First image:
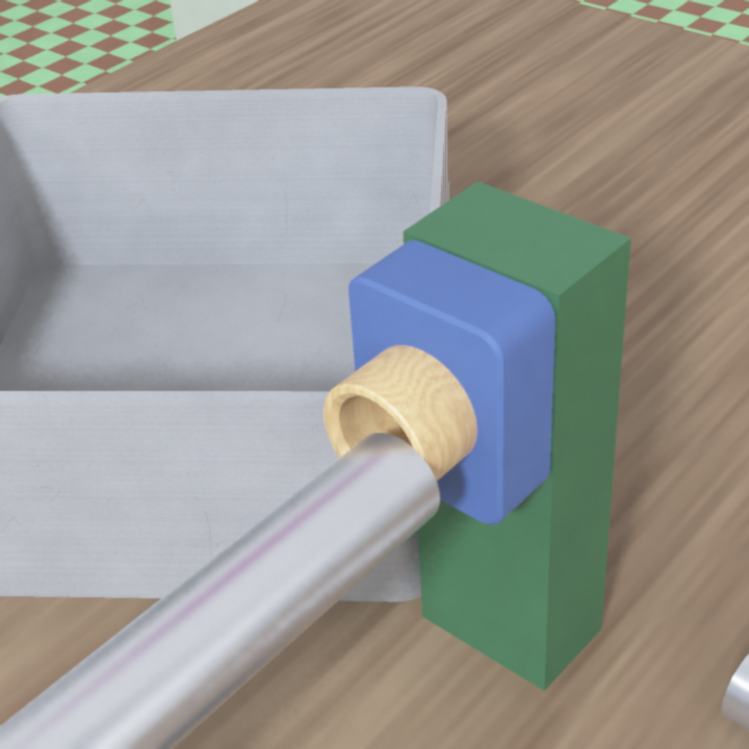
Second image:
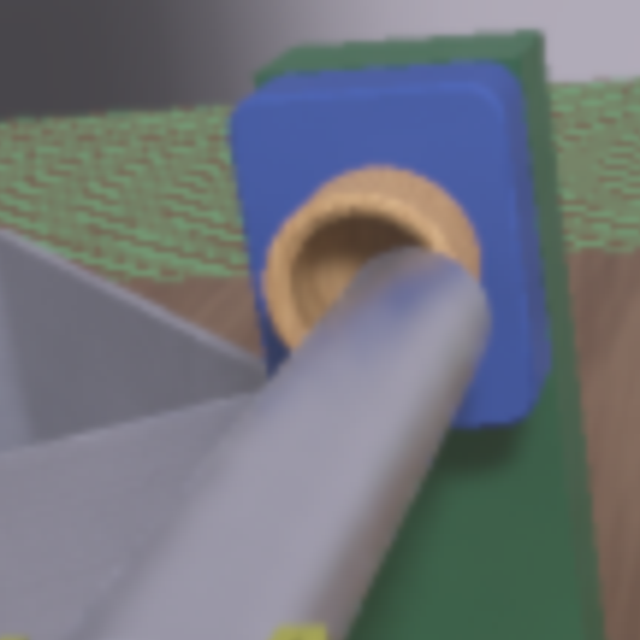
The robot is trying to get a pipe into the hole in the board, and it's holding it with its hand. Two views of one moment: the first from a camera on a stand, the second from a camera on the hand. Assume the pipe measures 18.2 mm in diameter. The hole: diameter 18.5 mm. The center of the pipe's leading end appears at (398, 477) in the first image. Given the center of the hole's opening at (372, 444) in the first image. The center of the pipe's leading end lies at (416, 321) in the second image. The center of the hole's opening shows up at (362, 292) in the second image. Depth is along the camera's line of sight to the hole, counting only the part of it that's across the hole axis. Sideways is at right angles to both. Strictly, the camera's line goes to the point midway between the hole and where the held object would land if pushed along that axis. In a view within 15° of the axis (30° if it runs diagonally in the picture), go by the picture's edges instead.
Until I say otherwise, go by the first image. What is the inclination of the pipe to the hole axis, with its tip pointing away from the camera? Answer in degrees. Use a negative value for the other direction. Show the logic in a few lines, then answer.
If it were straight, the pipe would be seen about 57° from end-on
It's seen about 54° from end-on
Its rear end leans 57 - 54 = 3° towards the camera, so its tip points away from the camera
Final answer: 3
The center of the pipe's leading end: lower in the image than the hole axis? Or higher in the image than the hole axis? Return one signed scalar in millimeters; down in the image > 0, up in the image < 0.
7.3
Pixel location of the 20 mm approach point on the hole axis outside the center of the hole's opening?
(294, 507)
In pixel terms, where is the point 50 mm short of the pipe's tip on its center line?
(194, 648)
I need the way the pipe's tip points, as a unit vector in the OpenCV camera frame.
[0.63, -0.48, 0.61]
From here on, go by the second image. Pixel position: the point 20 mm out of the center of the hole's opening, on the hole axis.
(327, 339)
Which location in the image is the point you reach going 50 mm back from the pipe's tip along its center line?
(341, 438)
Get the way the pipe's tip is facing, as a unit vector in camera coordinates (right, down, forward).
[0.03, -0.37, 0.93]
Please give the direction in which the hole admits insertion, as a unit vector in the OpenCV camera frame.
[0.06, -0.41, 0.91]
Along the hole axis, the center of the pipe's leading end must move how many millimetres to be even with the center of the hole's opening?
0.6 mm
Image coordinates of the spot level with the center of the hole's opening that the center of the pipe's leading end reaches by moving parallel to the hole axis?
(417, 319)
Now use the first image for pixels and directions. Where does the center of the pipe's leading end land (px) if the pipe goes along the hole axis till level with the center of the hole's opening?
(400, 475)
